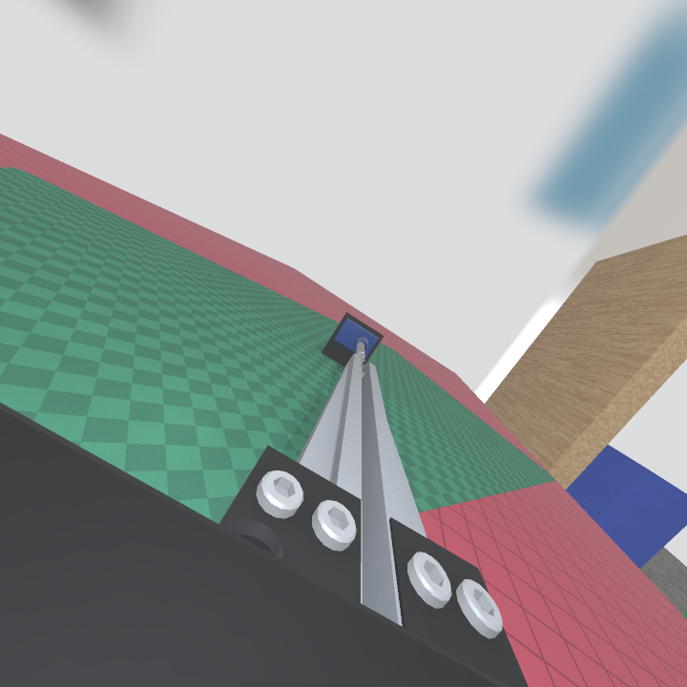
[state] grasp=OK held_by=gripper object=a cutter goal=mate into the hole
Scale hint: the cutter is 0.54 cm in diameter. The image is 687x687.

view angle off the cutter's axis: 11°
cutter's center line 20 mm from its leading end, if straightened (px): (360, 351)
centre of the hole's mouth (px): (362, 347)
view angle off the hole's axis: 11°
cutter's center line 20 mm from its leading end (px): (360, 351)
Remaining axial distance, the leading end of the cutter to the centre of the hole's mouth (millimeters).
Can't tell exactly from nearly end-on: probably 0 to 17 mm. A side view would help.
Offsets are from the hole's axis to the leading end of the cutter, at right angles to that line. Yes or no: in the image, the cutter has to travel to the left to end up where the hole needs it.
No
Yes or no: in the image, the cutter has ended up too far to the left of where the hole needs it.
Yes
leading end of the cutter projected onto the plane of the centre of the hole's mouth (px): (360, 344)
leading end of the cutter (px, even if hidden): (360, 345)
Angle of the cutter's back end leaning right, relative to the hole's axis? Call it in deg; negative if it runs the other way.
0
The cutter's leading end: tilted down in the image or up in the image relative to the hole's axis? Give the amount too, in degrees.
0°
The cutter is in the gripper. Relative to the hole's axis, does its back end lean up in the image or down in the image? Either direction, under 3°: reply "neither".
neither
